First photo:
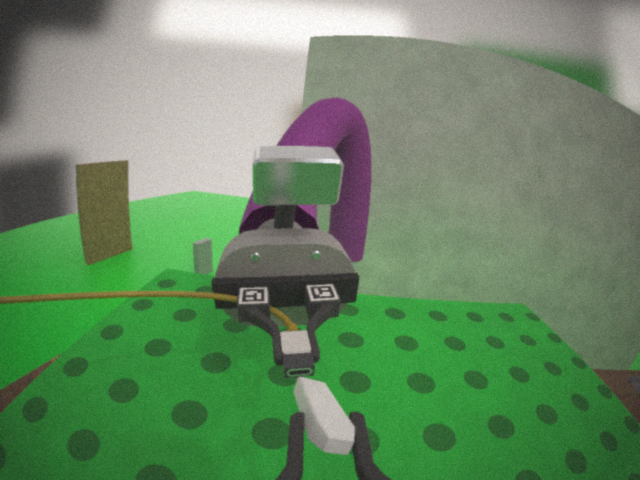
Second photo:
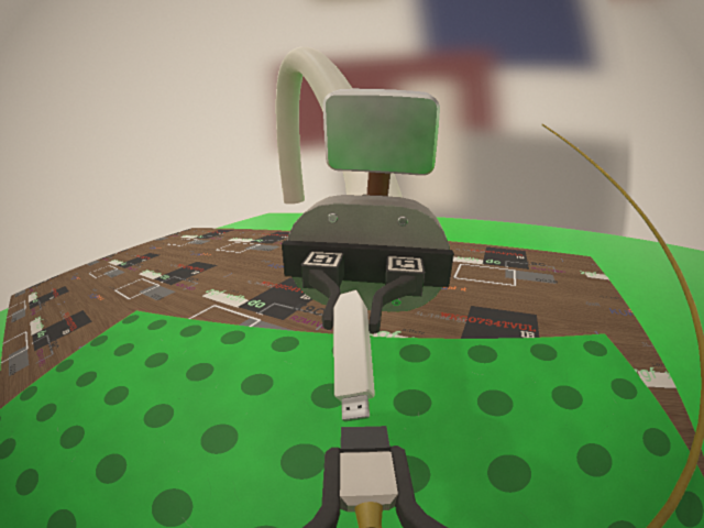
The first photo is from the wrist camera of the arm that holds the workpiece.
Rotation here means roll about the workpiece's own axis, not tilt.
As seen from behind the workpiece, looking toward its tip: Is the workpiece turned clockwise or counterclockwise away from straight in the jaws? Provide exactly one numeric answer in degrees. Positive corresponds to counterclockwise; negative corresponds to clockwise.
-19
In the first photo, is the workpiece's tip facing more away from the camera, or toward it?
away
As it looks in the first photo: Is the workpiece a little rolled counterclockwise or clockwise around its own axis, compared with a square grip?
clockwise
